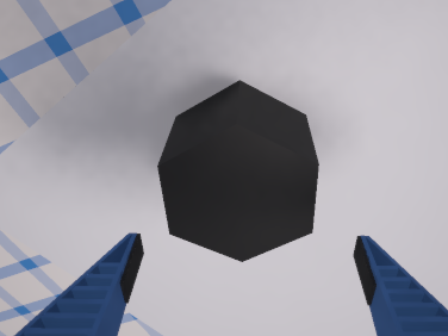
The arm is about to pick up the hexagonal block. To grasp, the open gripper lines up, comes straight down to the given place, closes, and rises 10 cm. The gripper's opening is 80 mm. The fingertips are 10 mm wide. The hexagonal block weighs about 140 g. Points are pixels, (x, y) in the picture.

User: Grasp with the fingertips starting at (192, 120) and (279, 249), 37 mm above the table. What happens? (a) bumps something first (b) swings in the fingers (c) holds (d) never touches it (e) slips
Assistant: c
